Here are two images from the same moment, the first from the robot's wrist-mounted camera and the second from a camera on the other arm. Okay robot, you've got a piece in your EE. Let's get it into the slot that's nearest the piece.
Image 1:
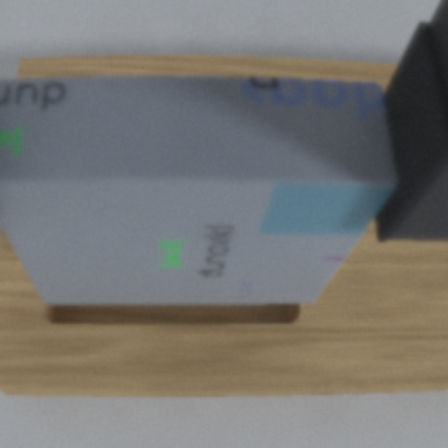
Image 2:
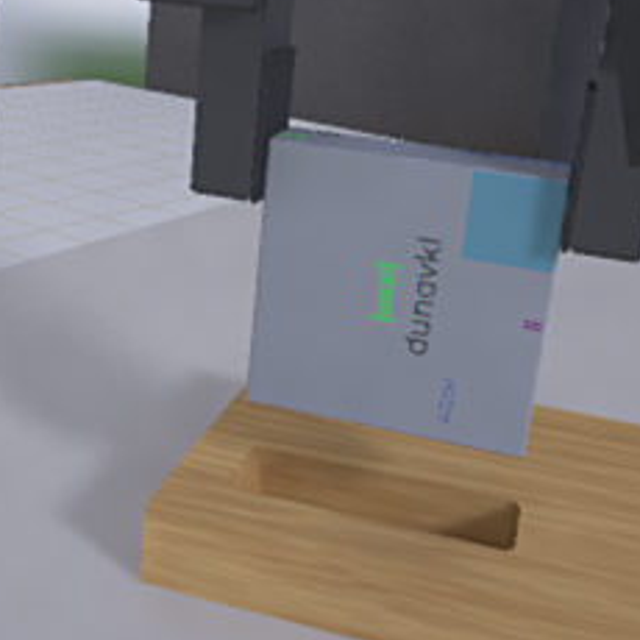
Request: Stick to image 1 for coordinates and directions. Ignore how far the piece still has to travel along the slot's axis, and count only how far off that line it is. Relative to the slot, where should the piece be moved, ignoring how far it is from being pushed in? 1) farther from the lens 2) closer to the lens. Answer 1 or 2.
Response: 1
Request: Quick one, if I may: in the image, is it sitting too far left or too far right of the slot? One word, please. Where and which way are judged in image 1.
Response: right
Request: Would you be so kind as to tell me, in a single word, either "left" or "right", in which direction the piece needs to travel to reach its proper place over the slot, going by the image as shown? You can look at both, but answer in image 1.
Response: left
